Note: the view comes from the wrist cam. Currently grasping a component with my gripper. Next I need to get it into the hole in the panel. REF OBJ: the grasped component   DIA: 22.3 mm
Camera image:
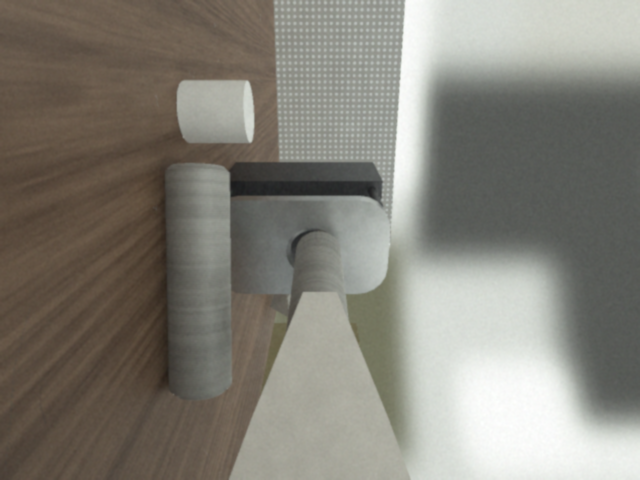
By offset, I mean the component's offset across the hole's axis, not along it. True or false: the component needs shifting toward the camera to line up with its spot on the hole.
False

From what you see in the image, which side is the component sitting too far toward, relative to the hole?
The right

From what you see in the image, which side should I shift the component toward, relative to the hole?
The left

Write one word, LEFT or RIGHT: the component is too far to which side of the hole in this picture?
RIGHT
